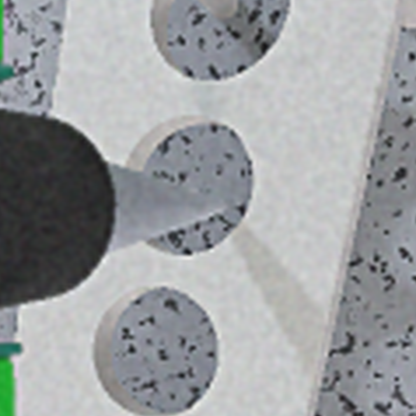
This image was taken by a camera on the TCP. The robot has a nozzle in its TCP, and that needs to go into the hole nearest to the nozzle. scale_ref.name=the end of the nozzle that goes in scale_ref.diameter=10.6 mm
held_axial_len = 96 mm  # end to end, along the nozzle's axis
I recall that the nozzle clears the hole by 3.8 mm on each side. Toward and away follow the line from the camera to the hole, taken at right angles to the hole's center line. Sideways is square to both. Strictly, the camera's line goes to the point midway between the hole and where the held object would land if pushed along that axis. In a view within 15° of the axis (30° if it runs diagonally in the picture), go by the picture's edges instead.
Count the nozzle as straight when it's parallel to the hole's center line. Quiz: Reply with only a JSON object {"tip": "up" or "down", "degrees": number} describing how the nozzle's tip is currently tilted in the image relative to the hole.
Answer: {"tip": "up", "degrees": 5}

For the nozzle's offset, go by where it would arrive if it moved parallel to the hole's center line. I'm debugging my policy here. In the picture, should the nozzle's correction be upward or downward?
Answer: Upward

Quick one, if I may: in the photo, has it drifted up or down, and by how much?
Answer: Down, 1.2 mm

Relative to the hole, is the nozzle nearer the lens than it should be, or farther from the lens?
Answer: Nearer

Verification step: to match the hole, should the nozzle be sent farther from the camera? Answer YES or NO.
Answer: YES
